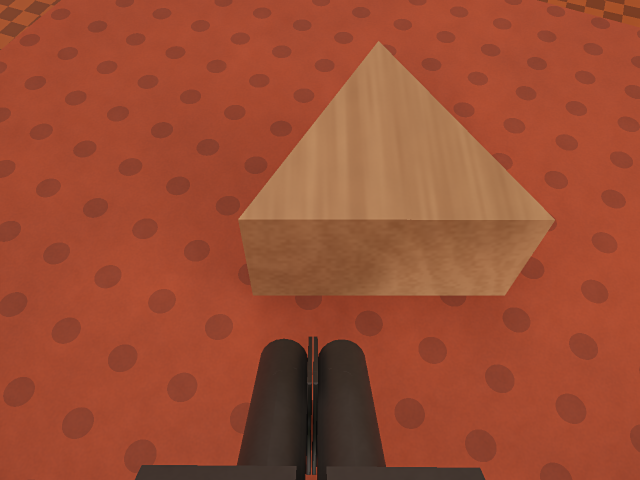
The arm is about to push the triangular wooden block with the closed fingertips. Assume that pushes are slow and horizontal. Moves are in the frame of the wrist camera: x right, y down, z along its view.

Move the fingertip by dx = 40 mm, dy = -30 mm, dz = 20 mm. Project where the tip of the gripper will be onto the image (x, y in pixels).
(457, 252)

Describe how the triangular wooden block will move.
It slides, and turns counterclockwise by about 20° (seen from above).

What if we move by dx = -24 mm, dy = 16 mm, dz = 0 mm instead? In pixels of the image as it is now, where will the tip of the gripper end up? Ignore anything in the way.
(212, 441)
